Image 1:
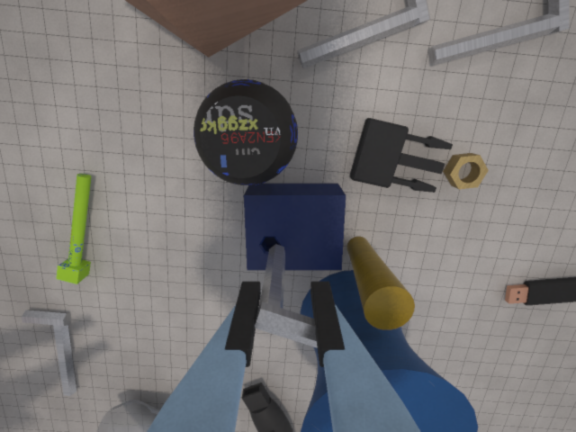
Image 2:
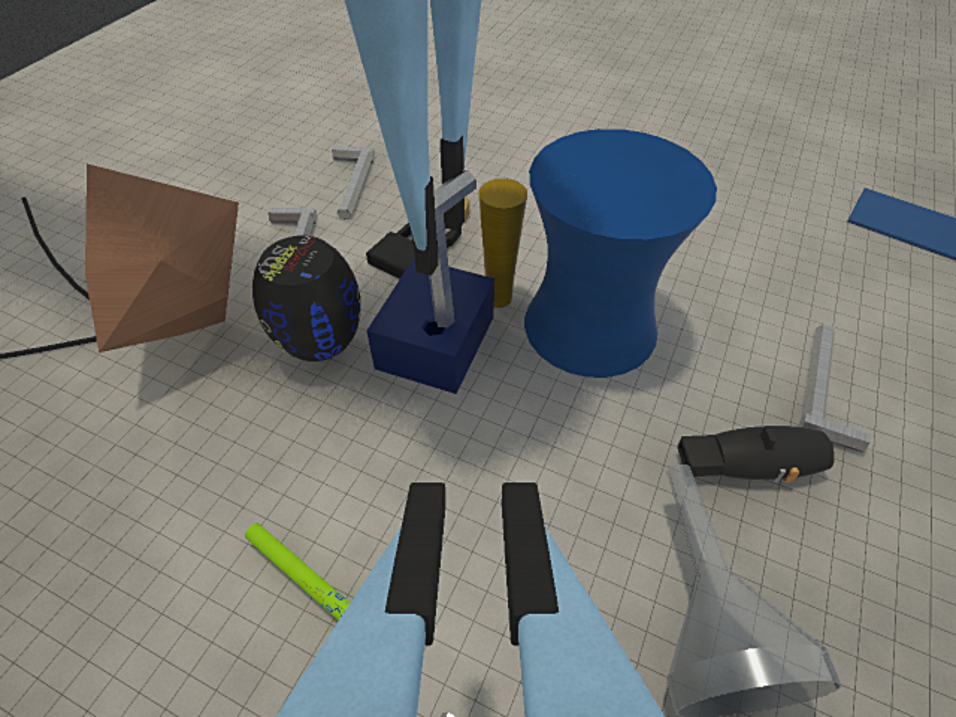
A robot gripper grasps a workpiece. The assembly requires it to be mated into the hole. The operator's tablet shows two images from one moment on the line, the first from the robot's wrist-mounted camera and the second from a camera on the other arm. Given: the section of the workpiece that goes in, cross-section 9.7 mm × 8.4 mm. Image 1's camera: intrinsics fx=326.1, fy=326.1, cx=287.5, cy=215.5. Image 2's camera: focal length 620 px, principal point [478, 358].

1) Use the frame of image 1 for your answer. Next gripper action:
Tilt the workpiece's tail end 3 degrees away from the viewer, pivoting on its leading end. Twist it 20 degrees anticlockwise, as seen from its tail end. Shift the workpiece 4.6 mm to the left and 3.2 mm toward the viewer. Then slide it straight in.
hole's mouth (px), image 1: [269, 245]
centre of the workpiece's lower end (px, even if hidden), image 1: [277, 251]
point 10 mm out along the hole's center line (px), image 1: [268, 252]
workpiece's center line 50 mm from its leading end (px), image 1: [272, 296]
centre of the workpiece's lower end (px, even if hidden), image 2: [444, 321]
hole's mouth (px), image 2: [434, 326]
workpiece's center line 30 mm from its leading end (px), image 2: [439, 275]
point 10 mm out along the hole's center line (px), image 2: [433, 312]
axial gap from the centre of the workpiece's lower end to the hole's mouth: 0.6 mm
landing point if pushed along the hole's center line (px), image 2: [444, 322]
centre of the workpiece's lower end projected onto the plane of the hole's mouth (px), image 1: [277, 251]
